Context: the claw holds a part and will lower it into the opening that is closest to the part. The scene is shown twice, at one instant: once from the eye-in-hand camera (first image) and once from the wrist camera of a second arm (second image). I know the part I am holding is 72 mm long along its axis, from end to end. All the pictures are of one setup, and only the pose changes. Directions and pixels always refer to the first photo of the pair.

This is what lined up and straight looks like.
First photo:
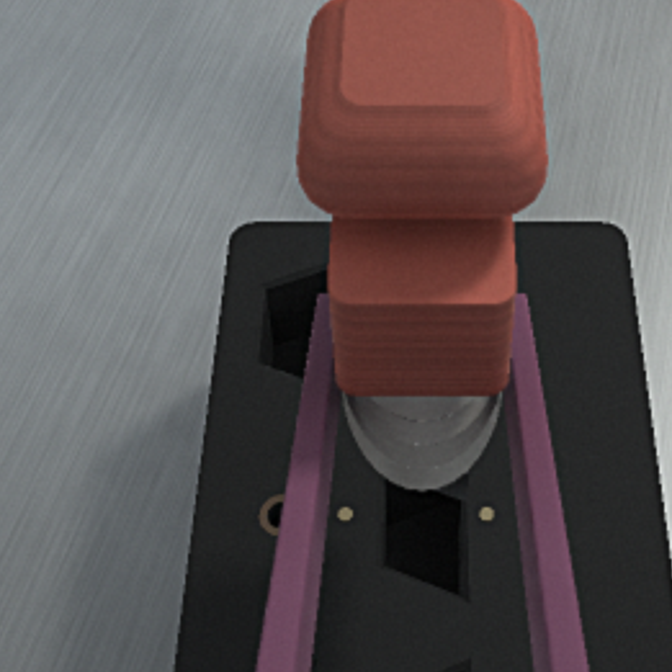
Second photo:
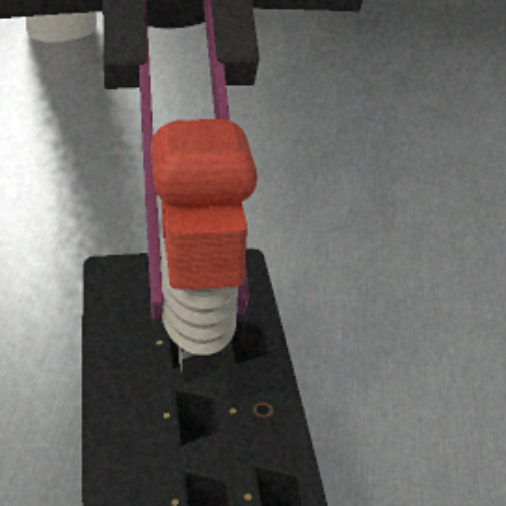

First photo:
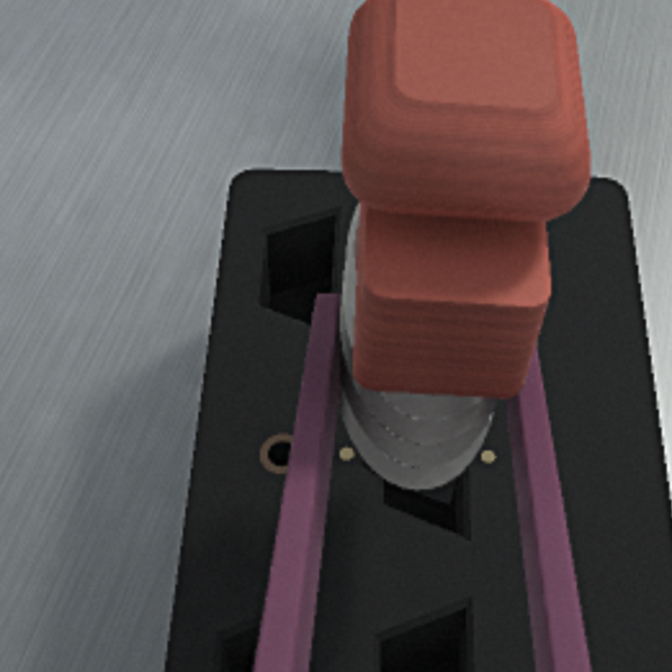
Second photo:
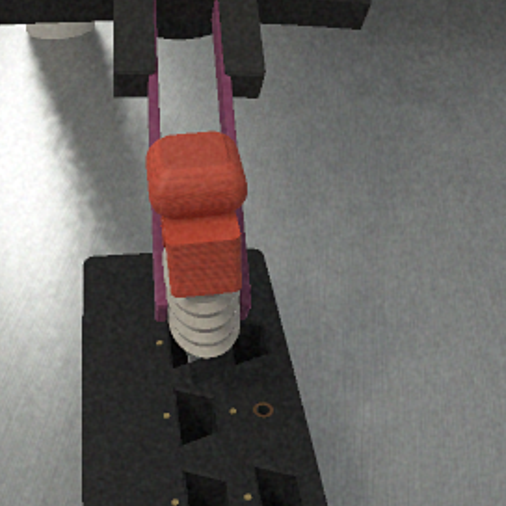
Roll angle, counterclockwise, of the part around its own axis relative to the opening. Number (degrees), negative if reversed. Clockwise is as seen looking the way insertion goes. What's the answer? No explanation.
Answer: 0
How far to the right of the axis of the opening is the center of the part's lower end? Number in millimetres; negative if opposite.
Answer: -3.0
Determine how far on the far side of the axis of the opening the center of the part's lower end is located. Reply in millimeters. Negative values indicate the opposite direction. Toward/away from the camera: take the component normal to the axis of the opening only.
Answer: -6.2
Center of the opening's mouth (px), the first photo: (423, 456)
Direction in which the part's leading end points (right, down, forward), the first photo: [-0.10, 0.71, 0.70]
